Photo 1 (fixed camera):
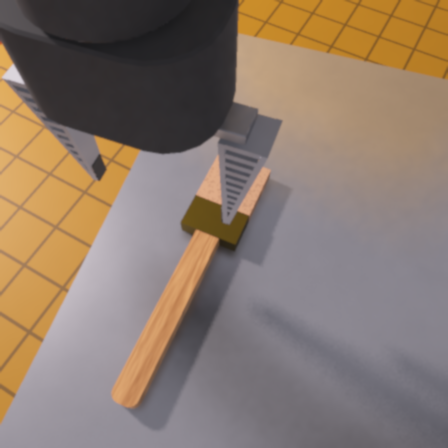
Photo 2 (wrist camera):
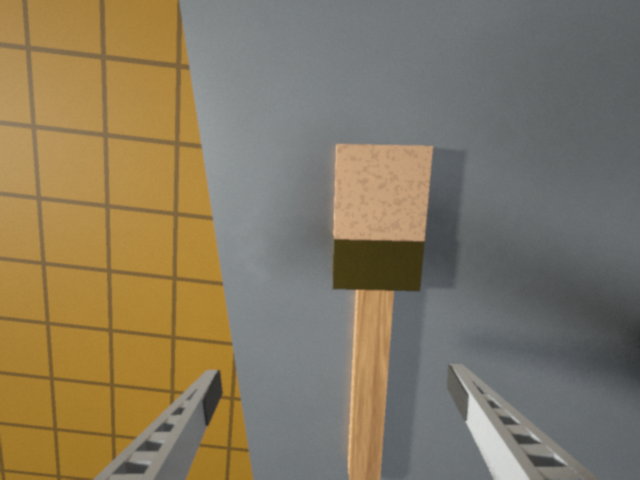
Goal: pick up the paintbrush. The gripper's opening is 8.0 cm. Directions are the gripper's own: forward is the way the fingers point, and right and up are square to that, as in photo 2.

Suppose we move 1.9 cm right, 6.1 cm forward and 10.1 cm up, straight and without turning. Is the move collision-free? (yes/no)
yes

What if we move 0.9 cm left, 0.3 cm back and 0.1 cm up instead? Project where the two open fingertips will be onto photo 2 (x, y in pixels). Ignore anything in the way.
[193, 383] and [423, 378]

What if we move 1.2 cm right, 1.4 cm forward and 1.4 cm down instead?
[264, 389] and [463, 385]
